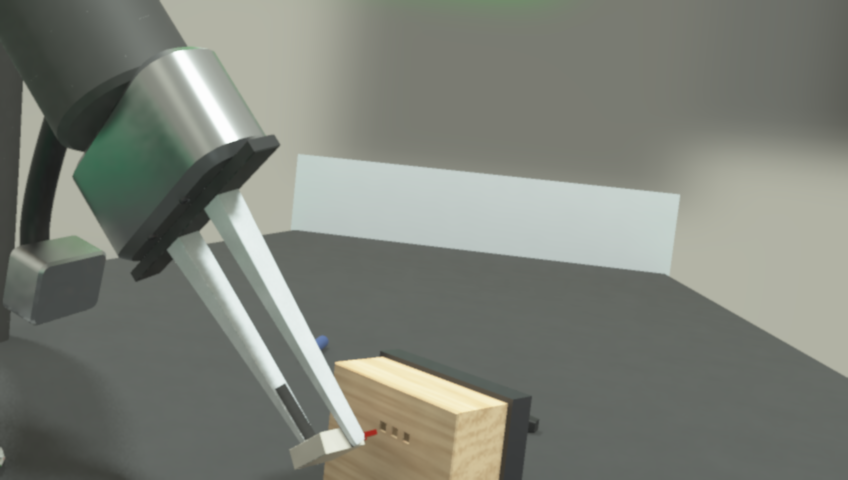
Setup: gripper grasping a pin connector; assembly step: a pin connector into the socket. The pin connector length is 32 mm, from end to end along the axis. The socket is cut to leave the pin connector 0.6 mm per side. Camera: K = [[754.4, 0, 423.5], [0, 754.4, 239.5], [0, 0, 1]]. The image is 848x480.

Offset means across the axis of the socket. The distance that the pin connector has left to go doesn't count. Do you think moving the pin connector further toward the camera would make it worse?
No
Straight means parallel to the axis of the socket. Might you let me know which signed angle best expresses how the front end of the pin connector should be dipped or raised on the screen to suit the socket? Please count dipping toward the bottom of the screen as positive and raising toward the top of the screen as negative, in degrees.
+1.9°
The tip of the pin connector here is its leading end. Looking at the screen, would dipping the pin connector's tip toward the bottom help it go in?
Yes
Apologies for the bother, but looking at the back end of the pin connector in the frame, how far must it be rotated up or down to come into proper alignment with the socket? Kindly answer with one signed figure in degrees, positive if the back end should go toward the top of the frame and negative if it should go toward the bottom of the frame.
+1.9°
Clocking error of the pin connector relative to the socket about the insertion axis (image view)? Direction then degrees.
CCW 34.8 deg
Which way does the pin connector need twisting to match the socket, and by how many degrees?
Clockwise, 34.8°
